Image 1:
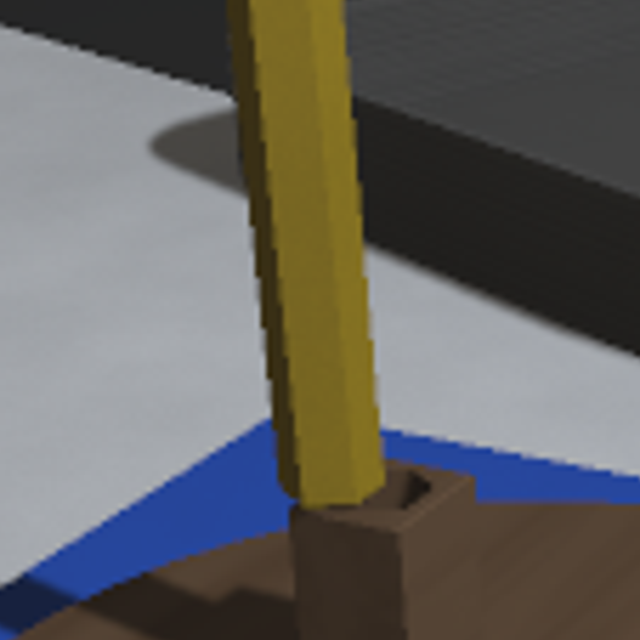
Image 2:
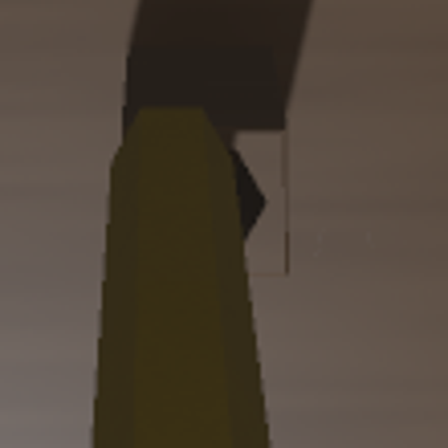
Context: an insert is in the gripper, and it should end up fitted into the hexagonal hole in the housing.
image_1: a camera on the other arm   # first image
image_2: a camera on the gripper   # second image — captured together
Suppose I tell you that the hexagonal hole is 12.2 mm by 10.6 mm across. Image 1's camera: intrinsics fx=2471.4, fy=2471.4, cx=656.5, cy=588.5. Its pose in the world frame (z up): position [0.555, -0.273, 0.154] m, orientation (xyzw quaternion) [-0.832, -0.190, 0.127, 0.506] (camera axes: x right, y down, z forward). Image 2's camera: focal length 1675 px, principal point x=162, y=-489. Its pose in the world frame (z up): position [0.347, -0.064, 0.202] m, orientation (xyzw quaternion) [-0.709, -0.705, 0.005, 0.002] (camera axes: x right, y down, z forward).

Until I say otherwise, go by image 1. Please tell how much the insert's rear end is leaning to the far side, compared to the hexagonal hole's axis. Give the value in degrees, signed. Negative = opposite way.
1
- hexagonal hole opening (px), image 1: x=381, y=489
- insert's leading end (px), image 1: x=332, y=491
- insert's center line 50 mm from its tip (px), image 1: x=288, y=49
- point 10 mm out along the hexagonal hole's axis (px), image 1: x=375, y=407
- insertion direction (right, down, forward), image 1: [0.02, 0.89, 0.46]
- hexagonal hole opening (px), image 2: x=205, y=202
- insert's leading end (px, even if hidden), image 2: x=171, y=158
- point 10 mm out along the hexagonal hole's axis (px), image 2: x=207, y=246
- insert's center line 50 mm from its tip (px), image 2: x=180, y=419
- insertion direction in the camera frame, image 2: [0.00, 0.01, 1.00]
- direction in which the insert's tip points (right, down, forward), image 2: [-0.01, 0.03, 1.00]
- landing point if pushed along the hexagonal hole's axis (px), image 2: x=171, y=157
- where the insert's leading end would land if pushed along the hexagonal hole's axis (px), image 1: x=333, y=493
